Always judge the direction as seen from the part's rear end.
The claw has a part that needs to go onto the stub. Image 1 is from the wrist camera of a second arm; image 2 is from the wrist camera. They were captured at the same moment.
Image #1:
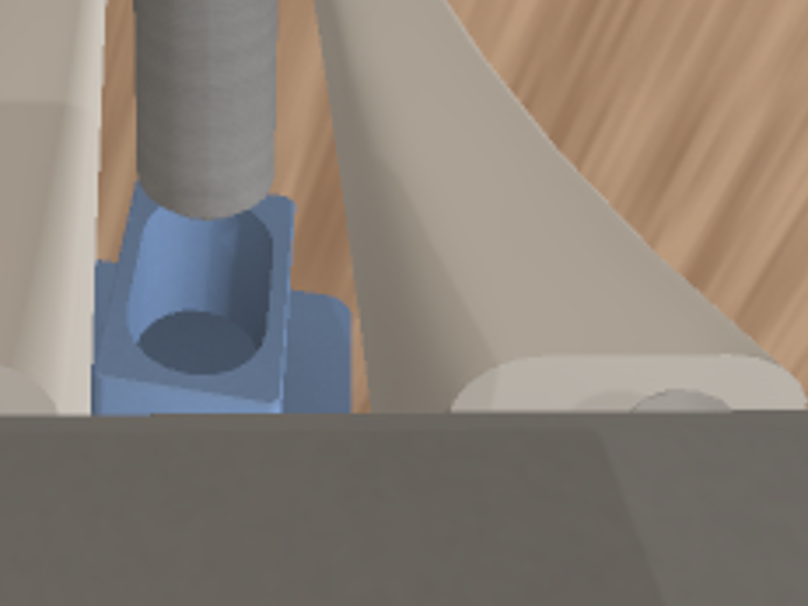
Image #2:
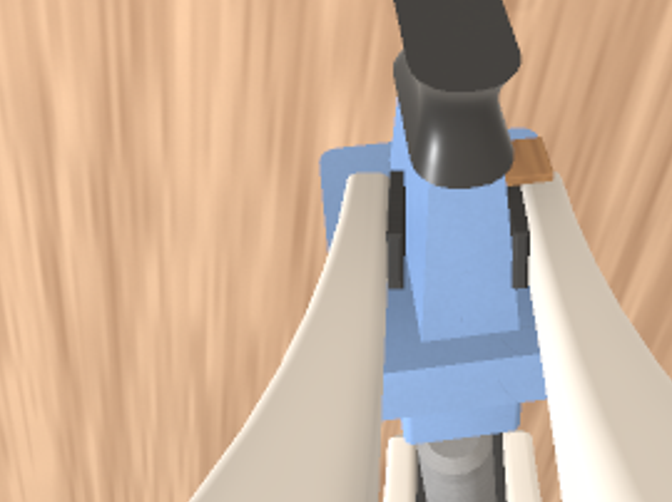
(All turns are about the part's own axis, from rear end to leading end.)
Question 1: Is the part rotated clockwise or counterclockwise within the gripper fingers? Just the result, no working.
Counterclockwise

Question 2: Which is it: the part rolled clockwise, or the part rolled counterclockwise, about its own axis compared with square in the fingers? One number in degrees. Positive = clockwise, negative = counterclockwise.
-8
